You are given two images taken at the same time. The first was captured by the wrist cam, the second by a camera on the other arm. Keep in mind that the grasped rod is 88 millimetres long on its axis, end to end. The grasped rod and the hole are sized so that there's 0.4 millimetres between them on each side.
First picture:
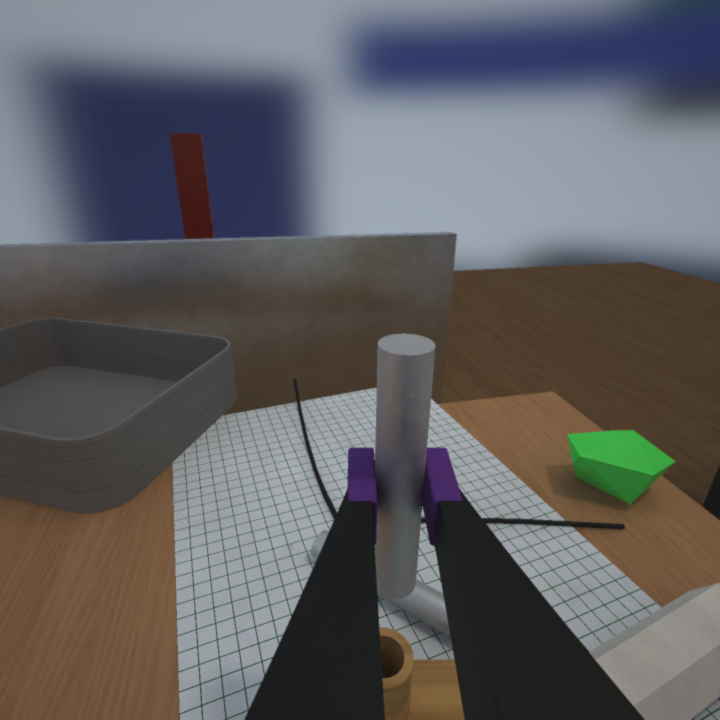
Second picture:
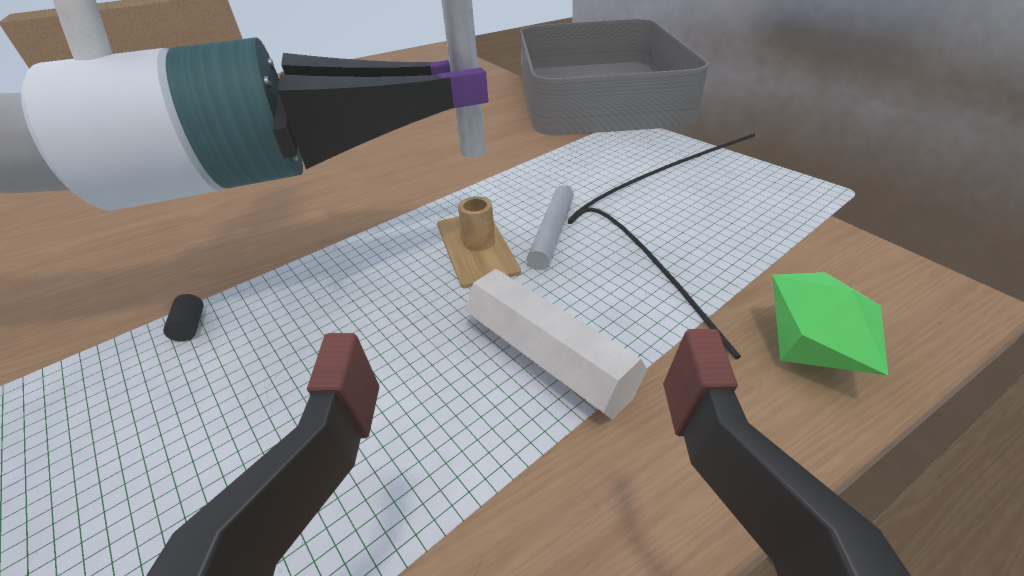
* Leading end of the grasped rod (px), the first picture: (393, 579)
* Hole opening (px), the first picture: (383, 656)
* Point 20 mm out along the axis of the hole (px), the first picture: (384, 620)
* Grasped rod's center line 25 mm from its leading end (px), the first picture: (396, 524)
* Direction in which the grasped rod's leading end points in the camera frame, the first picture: [-0.01, 0.91, 0.41]
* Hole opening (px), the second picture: (475, 205)
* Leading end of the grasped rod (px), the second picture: (473, 152)
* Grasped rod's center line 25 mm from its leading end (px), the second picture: (468, 110)
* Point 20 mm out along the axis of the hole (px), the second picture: (471, 177)
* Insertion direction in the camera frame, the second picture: [0.05, 0.76, 0.65]
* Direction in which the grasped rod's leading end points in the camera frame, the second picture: [0.05, 0.76, 0.65]
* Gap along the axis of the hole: 38.1 mm
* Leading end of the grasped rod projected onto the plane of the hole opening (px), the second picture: (479, 206)
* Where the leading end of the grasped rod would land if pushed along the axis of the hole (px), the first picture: (390, 650)
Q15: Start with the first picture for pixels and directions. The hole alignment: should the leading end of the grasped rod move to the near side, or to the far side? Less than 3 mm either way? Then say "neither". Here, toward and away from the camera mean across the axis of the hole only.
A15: neither
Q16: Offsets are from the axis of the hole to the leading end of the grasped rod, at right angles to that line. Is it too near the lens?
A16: No
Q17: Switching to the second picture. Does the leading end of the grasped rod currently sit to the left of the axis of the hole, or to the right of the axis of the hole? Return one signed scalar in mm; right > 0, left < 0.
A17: 2.5
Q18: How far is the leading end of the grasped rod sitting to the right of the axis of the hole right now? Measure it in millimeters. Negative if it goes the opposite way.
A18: 2.5
